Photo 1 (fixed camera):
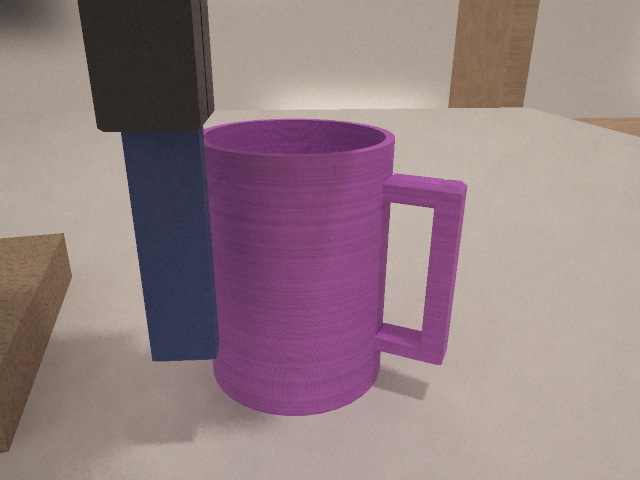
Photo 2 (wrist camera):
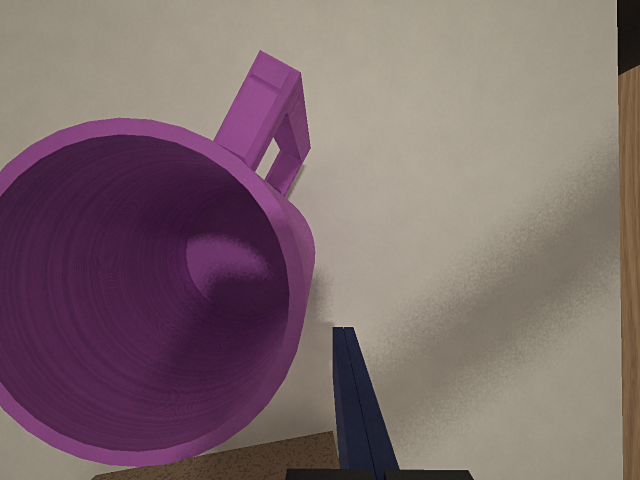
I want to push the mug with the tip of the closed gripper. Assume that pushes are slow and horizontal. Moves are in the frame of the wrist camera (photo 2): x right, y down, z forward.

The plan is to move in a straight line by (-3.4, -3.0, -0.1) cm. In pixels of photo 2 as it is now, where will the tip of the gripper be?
(266, 282)

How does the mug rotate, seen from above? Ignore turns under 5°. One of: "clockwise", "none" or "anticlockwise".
none

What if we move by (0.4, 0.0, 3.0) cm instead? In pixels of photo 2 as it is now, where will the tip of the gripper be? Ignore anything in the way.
(345, 328)

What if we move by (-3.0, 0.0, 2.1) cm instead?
(281, 333)

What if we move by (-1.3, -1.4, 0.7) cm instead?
(314, 313)
